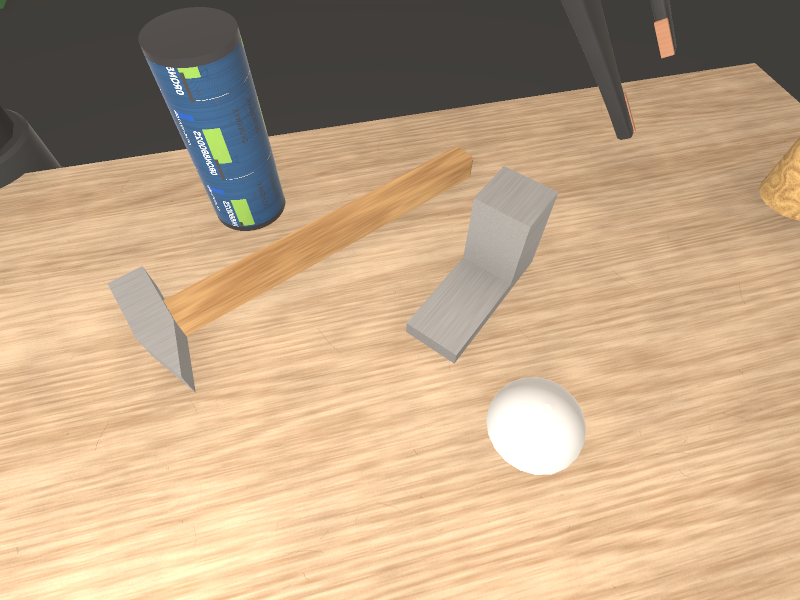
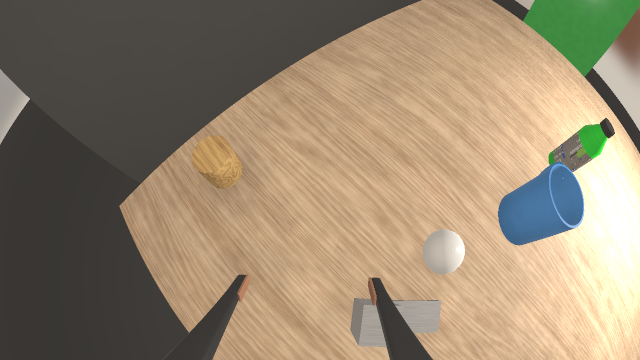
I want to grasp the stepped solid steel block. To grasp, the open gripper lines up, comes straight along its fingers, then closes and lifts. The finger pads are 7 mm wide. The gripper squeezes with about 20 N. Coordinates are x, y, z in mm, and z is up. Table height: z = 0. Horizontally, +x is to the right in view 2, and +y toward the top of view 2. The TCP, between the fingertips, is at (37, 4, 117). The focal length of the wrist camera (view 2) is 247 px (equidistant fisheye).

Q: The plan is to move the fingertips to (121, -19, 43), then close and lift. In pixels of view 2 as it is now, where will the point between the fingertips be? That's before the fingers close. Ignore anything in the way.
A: (399, 300)

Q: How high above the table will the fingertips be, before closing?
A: 43 mm

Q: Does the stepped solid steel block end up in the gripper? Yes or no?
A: No

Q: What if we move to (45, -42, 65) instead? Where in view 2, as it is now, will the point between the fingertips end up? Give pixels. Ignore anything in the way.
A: (320, 331)

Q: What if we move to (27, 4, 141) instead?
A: (286, 282)

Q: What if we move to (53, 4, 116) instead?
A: (331, 281)

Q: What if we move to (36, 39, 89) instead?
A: (308, 236)

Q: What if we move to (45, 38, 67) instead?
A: (319, 241)

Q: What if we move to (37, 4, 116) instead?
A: (307, 281)

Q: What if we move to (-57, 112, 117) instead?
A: (200, 142)
